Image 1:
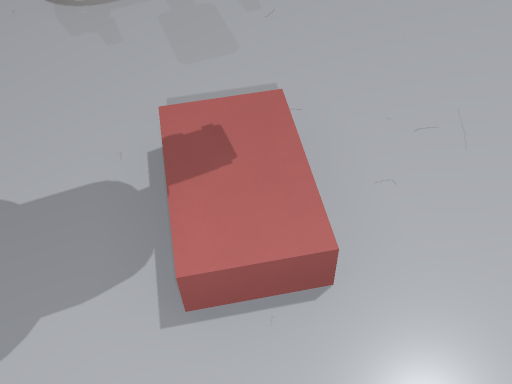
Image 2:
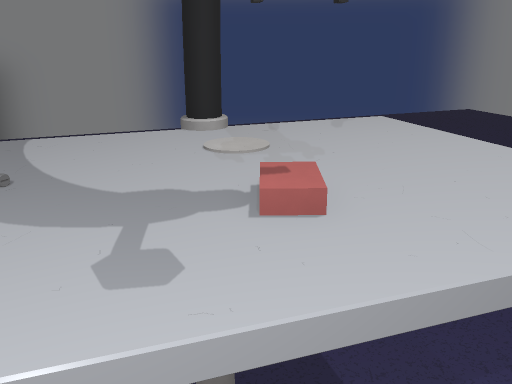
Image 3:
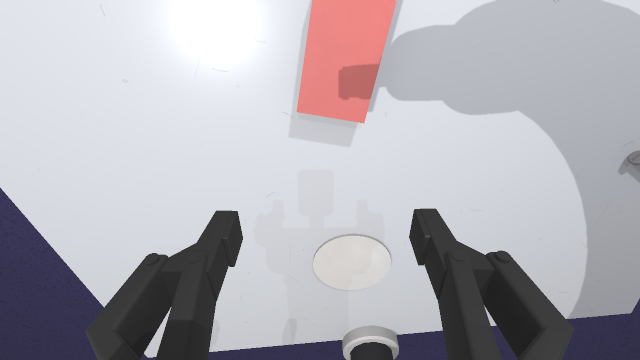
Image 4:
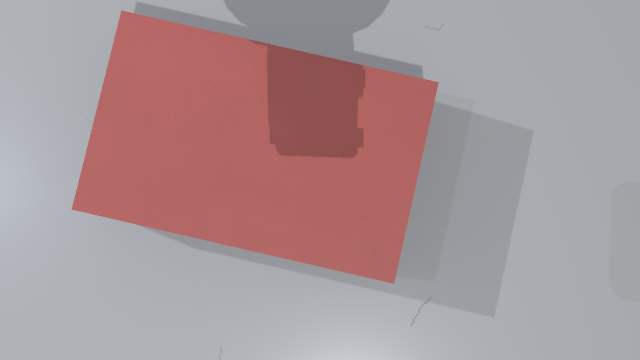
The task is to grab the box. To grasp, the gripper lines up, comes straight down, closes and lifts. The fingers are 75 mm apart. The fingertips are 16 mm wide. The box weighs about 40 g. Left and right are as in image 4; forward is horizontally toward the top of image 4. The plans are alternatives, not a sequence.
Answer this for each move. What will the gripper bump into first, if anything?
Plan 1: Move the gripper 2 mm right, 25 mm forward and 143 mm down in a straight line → Nothing
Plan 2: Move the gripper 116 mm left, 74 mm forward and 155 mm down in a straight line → Nothing
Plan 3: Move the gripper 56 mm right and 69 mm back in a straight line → Nothing
